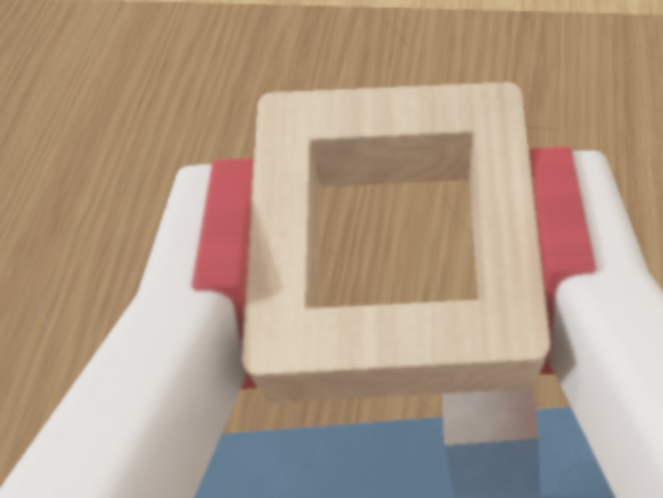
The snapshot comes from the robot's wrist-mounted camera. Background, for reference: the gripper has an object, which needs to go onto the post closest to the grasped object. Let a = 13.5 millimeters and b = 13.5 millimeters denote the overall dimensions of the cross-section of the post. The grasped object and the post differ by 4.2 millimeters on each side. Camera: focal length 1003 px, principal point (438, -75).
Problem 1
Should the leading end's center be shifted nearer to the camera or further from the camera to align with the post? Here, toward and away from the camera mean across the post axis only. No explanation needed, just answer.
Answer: nearer
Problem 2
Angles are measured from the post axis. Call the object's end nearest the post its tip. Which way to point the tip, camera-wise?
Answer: Toward the camera.
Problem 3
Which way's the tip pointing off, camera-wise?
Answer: Away from the camera.
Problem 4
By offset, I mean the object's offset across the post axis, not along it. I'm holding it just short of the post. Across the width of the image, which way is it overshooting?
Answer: To the left.
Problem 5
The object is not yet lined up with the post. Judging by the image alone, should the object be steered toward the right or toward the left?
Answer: Toward the right
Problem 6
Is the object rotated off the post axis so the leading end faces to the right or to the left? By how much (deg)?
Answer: 3° left
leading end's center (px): (397, 258)
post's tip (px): (487, 393)
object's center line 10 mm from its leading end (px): (395, 234)
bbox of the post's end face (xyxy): [440, 345, 538, 445]
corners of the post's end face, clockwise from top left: (440, 352), (528, 345), (538, 437), (444, 445)
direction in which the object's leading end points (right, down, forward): [-0.01, 0.59, 0.81]
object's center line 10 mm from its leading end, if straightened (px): (389, 218)
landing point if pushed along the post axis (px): (412, 336)
